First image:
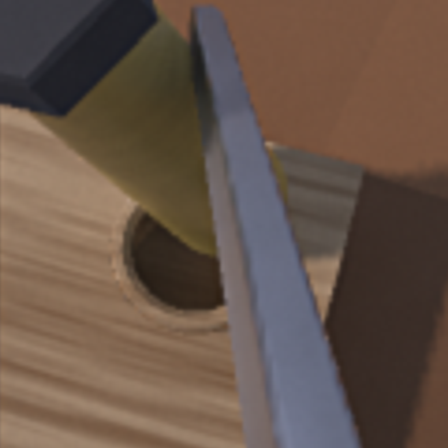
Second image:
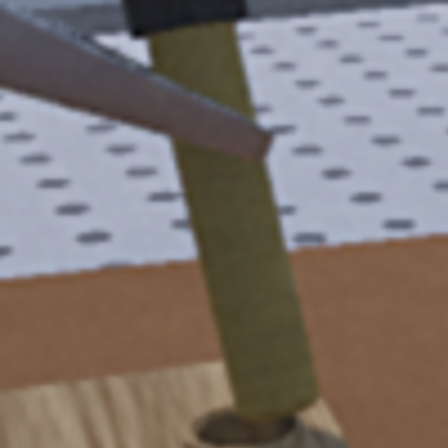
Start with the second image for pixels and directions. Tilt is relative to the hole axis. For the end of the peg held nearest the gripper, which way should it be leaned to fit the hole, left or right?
right
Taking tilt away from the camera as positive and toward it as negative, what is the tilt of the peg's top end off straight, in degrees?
+16°
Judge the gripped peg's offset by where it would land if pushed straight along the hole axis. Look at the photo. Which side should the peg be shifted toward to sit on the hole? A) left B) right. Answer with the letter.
A
